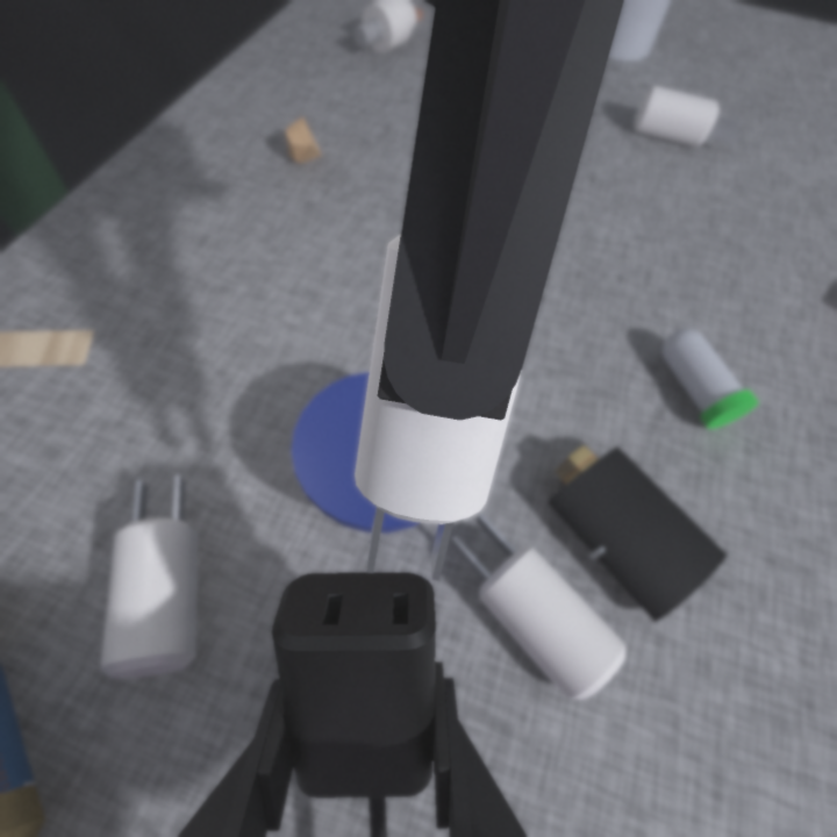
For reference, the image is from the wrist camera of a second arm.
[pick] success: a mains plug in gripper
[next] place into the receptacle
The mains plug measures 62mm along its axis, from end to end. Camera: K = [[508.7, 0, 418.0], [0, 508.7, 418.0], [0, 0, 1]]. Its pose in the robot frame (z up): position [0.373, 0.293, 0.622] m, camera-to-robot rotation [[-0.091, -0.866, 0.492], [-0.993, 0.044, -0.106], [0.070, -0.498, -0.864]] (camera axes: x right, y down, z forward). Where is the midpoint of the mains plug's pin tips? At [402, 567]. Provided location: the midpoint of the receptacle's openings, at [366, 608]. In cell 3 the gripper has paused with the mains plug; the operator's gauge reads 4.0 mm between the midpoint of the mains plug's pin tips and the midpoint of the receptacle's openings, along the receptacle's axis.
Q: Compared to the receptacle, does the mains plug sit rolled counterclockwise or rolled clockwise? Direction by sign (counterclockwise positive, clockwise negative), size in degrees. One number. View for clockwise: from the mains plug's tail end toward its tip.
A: +1

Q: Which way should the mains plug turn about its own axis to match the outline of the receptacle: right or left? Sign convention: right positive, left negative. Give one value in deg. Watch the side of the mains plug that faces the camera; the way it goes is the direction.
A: -1

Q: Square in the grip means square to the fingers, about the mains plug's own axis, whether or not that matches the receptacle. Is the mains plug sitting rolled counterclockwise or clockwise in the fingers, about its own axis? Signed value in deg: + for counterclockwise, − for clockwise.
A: +4

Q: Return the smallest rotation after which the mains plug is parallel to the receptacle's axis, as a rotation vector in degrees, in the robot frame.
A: [-8, 0, 6]

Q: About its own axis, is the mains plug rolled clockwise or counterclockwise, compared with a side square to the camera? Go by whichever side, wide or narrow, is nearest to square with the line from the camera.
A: Counterclockwise

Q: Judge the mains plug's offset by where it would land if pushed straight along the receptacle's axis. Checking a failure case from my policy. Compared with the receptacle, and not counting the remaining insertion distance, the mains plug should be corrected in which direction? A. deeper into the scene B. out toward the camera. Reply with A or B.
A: B

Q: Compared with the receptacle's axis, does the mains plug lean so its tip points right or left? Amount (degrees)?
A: 10° left

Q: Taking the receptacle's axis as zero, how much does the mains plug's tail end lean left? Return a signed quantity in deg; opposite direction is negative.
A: -10

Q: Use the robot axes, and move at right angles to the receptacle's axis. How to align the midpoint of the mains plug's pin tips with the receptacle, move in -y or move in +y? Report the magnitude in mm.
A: 7 mm +y

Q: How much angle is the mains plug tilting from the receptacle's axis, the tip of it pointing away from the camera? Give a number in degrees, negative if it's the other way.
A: 0

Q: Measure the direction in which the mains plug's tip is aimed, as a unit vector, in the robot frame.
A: [-0.57, 0.17, -0.81]

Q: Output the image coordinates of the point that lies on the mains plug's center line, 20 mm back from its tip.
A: [420, 480]
